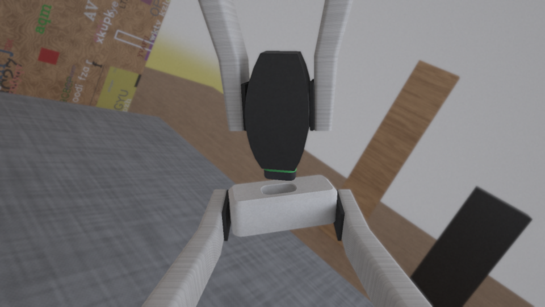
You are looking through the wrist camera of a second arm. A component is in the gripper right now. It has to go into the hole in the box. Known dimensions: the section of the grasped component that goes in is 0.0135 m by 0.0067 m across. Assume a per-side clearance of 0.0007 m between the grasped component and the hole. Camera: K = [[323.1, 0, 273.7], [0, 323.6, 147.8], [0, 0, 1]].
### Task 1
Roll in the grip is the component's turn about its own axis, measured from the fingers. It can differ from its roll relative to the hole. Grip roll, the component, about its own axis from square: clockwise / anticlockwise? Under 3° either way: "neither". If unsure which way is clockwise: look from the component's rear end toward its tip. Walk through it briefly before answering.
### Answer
Across its tip, its midline runs from (265, 175) to (295, 177)
Square in the fingers, that would run from (265, 175) to (295, 177)
So it's rolled about 0°
So: neither
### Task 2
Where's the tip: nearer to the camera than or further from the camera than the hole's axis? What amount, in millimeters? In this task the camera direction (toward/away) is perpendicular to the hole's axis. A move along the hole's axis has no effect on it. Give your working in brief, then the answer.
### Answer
Tip at (280, 176), hole at (278, 188)
Gap along the axis ≈ 7.0 mm
Pushed straight in, it lands at (280, 191)
Its miss has a component of 2.8 px nearer to the camera
Scale that way ≈ 1.12 px/mm
Offset = 2.8 / 1.12 = 2.5 mm
So: 2.5 mm nearer
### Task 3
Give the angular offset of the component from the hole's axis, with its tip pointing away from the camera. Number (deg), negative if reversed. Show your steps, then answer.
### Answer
If it were straight, the component would be seen about 63° from end-on
It's seen about 64° from end-on
Its rear end leans 64 - 63 = 1° further from the camera, so its tip points nearer to the camera
So: -1
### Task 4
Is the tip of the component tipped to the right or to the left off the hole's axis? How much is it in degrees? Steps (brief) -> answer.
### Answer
Tip at (280, 176)
50 mm back along its center line: (281, 53)
If it were straight, that would be at (278, 53)
The difference has a component of 3.0 px to the right
At about 2.73 px/mm, that's 3.0 / 2.73 = 1.1 mm
Its rear end leans asin(1.1 / 50) = 1° that way, so its tip points to the left
So: 1° left
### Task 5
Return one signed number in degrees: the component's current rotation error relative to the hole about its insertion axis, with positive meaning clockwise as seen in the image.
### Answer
22
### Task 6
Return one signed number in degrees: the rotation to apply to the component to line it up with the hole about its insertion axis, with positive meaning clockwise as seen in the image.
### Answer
-22
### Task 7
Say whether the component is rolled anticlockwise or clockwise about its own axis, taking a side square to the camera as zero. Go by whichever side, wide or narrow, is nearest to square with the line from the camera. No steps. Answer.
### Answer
clockwise
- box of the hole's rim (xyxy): [261, 183, 295, 194]
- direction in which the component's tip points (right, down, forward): [0.00, 0.93, 0.36]
